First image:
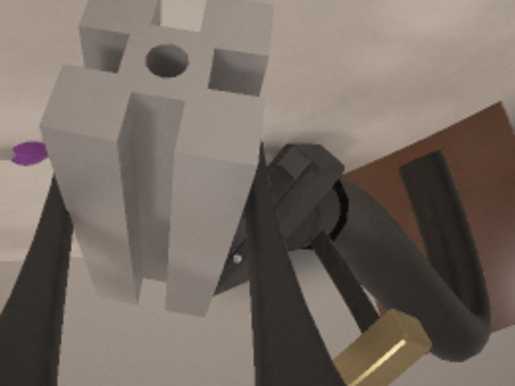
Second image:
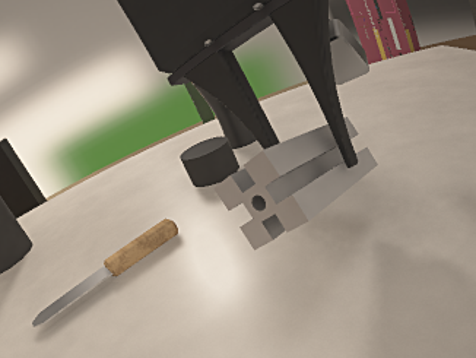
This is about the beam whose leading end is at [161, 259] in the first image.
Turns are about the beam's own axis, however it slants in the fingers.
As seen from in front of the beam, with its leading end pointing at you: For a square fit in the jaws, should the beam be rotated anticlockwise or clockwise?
Clockwise
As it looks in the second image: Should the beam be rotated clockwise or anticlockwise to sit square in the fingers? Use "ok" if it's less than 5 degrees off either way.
Clockwise
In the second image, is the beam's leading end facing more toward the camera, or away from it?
Toward
